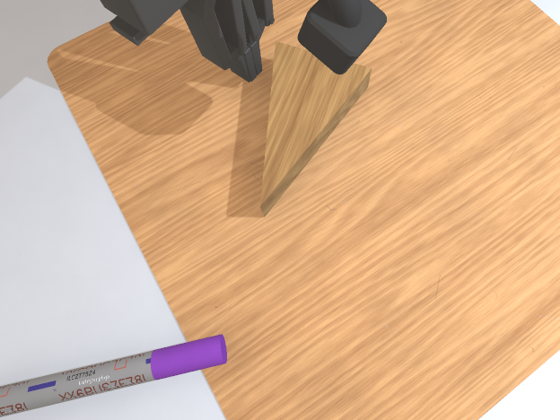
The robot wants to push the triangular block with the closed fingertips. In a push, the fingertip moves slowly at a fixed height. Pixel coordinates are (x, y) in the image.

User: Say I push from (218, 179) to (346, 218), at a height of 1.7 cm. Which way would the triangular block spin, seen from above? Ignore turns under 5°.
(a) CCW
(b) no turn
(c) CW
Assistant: a
